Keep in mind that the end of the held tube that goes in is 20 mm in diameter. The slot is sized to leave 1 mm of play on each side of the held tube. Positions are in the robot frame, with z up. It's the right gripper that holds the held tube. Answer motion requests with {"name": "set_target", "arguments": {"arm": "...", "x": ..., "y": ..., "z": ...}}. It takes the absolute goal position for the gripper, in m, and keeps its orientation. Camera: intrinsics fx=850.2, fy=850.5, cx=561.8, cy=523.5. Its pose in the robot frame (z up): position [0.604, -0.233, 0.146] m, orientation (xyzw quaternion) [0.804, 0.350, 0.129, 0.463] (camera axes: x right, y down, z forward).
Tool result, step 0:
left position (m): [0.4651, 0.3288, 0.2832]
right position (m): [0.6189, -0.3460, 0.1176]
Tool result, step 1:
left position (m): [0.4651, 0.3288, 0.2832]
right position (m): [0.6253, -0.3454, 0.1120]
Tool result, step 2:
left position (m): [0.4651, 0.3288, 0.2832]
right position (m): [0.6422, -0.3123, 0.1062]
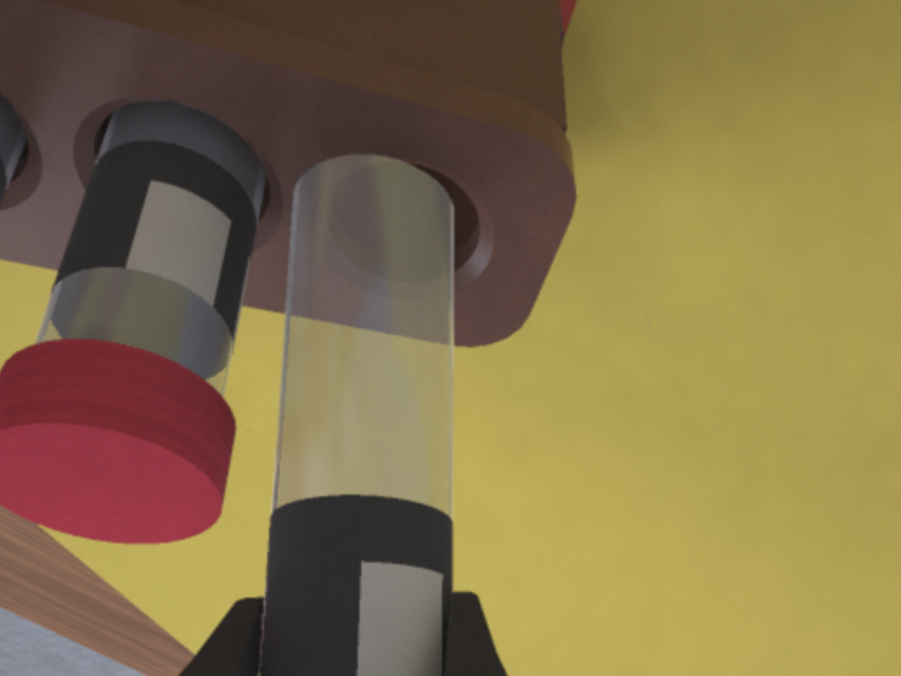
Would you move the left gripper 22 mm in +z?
{"name": "set_target", "arguments": {"arm": "left", "x": 0.4651, "y": 0.3288, "z": 0.3052}}
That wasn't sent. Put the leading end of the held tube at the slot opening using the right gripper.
{"name": "set_target", "arguments": {"arm": "right", "x": 0.6502, "y": -0.3207, "z": 0.0979}}
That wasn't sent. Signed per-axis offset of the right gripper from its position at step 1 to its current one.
[0.0169, 0.0331, -0.0058]
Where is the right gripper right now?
[0.6422, -0.3123, 0.1062]
